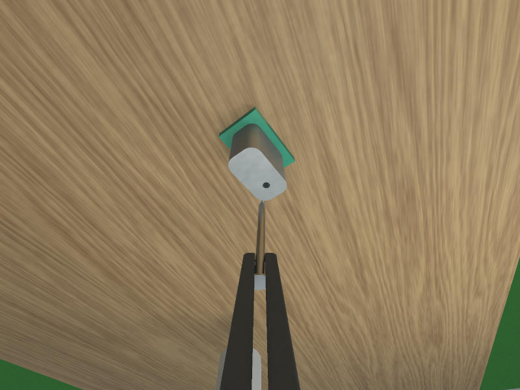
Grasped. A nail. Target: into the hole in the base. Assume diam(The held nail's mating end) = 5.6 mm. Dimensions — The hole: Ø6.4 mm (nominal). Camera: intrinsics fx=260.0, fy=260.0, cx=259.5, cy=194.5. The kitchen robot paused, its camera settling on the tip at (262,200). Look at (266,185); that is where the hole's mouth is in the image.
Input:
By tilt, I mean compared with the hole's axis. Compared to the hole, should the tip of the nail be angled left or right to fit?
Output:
Left.
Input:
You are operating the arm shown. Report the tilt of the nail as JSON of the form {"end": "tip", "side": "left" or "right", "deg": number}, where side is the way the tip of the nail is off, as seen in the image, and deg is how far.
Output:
{"end": "tip", "side": "right", "deg": 2}
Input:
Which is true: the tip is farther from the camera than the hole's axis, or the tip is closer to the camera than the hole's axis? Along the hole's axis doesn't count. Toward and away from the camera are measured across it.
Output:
closer
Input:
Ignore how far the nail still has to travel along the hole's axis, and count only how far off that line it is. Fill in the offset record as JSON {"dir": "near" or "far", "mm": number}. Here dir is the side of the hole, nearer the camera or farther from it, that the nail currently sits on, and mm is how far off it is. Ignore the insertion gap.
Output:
{"dir": "near", "mm": 7}
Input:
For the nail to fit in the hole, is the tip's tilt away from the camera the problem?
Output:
Yes
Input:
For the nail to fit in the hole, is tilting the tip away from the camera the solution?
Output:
No
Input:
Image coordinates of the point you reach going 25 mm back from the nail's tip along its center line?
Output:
(261,220)
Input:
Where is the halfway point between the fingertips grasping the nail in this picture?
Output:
(260,255)
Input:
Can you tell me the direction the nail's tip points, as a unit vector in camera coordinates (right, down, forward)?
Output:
[0.03, -0.55, 0.83]
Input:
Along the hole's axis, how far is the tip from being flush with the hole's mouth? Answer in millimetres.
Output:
29 mm
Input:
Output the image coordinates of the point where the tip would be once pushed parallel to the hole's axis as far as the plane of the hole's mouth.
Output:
(261,178)
